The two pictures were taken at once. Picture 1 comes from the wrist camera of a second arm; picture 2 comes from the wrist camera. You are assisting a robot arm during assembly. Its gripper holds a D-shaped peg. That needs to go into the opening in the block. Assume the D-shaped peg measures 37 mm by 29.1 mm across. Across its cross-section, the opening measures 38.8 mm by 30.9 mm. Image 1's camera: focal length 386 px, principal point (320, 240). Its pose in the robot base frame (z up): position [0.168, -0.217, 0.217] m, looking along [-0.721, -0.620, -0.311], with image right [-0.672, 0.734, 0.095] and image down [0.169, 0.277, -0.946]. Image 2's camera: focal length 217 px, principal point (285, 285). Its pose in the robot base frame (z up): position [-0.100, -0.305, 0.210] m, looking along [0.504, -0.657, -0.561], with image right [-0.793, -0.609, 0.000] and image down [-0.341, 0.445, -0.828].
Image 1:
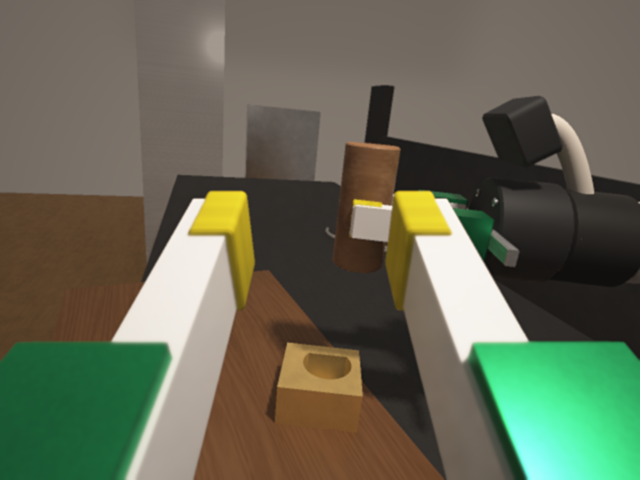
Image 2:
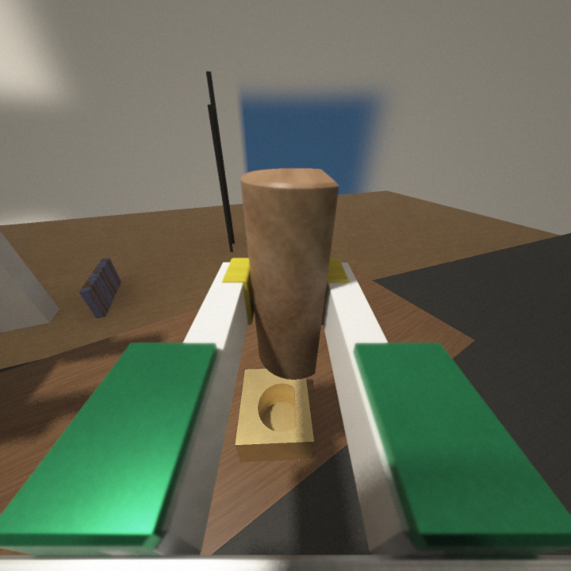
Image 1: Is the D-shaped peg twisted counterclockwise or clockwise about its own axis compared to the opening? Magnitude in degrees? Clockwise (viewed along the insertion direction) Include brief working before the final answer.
Across its lower end, its midline runs from (333, 260) to (380, 266)
Matched to the opening, that would run from (333, 260) to (380, 265)
So it's rolled about 2° clockwise
Final answer: clockwise, 2°

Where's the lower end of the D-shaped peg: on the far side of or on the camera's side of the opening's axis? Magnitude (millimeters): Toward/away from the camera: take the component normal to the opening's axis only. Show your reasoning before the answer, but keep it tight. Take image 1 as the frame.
Image 1: lower end at (357, 263), opening at (327, 363)
Image 2: lower end at (292, 349), opening at (281, 405)
Let g be the gap along the axis, d the offset away from image 1's camera, and s the offset to the right in image 1
s ≈ 12.9 mm
In image 1 it looks 73.3 mm out along the axis: 0.81 g + 0.58 d - 0.01 s = 73.3
In image 2 it looks 6.6 mm across the axis (right is positive): 1.0 d - 0.06 s = 6.6
Solving: g = 85.4 mm, d = 7.4 mm
Final answer: far side, 7.4 mm
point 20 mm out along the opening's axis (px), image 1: (329, 341)
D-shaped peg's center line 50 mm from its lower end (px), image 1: (365, 197)
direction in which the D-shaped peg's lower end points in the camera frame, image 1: [-0.09, 0.95, 0.31]
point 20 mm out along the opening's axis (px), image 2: (281, 392)
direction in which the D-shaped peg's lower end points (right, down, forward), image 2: [0.00, 0.83, 0.56]
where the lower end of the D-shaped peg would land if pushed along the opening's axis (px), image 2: (290, 423)
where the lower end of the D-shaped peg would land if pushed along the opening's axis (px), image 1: (344, 360)

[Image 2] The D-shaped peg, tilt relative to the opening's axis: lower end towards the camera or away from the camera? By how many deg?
0°

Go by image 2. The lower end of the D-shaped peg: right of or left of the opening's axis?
right

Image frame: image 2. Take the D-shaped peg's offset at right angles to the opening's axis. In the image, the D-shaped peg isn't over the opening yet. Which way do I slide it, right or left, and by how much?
Left, 7.1 mm
